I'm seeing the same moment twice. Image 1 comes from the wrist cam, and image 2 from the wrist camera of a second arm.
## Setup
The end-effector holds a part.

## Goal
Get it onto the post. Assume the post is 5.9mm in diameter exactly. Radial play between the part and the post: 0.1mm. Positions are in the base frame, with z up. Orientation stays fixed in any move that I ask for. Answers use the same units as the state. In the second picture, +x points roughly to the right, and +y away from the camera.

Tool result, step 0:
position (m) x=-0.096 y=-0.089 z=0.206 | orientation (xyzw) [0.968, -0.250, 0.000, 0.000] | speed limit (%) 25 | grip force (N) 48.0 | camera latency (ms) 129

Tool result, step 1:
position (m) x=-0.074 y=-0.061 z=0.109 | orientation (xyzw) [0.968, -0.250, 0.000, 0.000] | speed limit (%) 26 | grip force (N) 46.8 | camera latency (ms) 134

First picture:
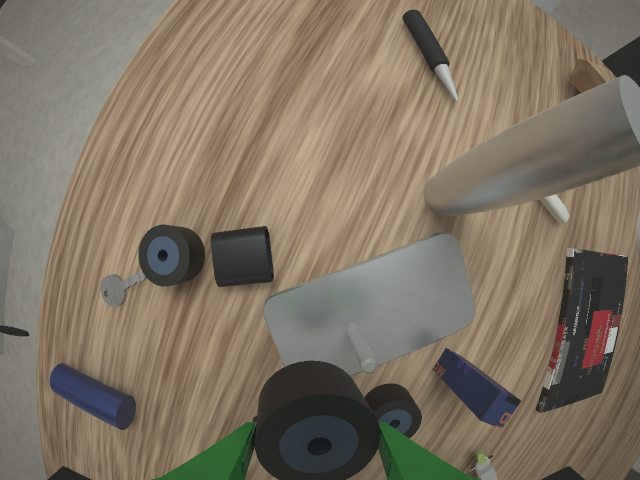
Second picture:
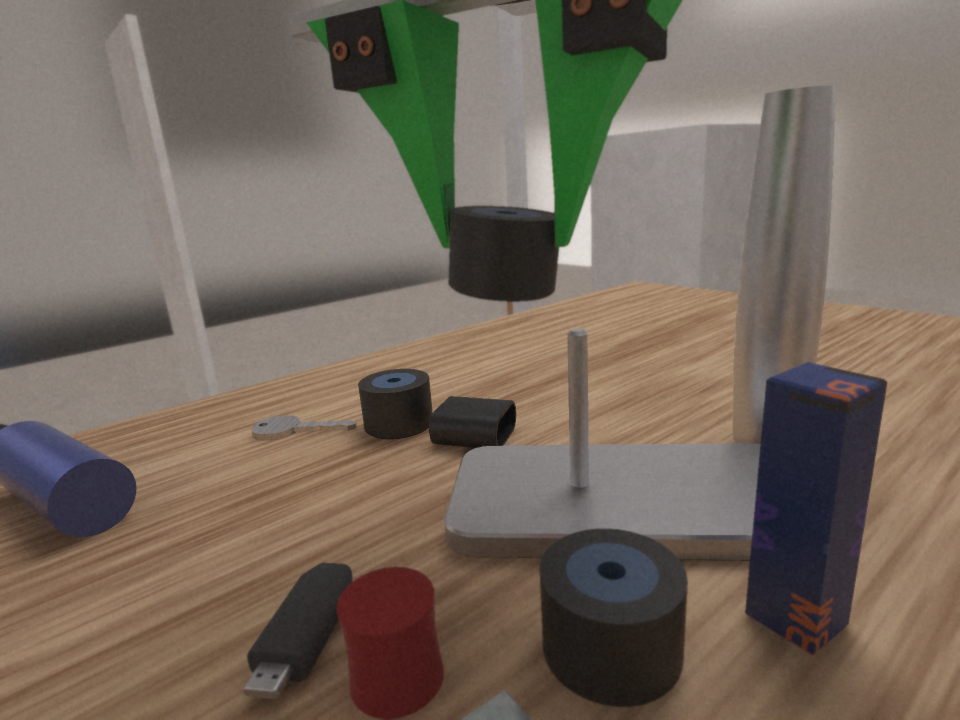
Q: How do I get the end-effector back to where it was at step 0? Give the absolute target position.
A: x=-0.096 y=-0.089 z=0.206

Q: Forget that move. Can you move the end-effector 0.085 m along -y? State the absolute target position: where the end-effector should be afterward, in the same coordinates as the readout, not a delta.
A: x=-0.074 y=-0.146 z=0.109

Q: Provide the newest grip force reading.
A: 46.8 N
